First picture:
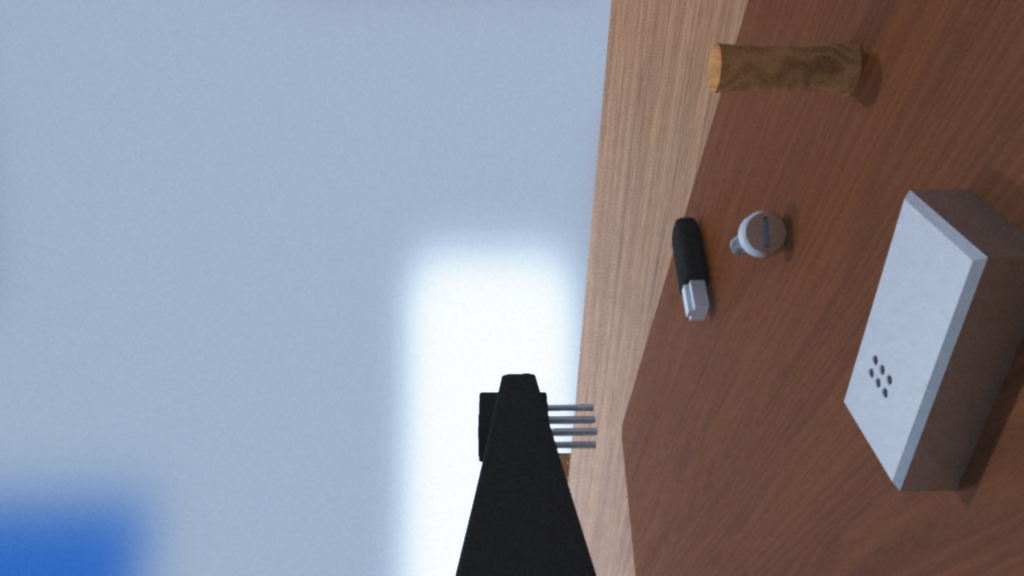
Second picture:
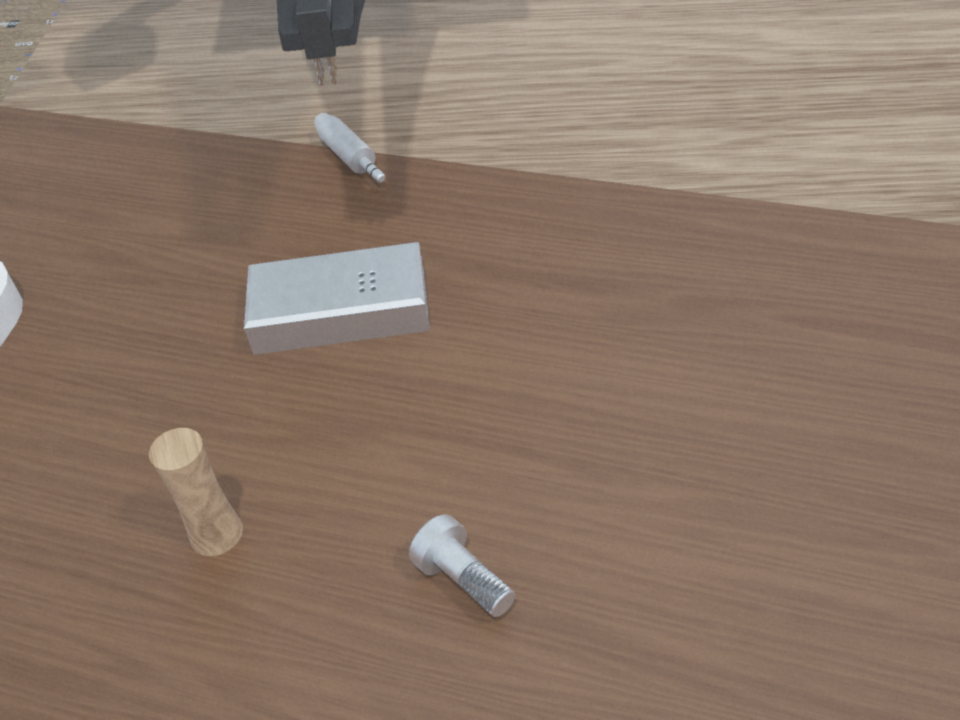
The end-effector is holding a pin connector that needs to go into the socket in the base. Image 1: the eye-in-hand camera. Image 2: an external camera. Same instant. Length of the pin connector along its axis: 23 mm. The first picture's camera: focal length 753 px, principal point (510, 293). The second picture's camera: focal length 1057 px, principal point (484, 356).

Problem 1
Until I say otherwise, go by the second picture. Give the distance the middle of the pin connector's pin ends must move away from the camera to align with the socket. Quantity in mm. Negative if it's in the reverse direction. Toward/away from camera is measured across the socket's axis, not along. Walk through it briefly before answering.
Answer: The second picture: leading end at (328, 77), socket at (367, 281)
The first picture: leading end at (594, 426), socket at (879, 376)
Let g be the gap along the axis, d the offset away from the second picture's camera, and s the offset to the right in the second picture
s ≈ 1.9 mm
In the second picture it looks 57.7 mm out along the axis: 0.75 g + 0.66 d = 57.7
In the first picture it looks 51.4 mm out along the axis: 0.9 g - 0.38 d + 0.23 s = 51.4
Solving: g = 63.2 mm, d = 15.6 mm
Answer: -15.6
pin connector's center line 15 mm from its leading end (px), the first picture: (518, 426)
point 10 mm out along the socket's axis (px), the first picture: (833, 376)
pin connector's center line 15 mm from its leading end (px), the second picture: (317, 28)
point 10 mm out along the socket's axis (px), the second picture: (361, 257)
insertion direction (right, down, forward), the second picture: [0.08, 0.68, 0.73]
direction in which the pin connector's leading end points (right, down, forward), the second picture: [0.08, 0.68, 0.73]
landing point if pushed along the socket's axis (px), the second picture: (366, 249)
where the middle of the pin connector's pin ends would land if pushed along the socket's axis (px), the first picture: (912, 424)
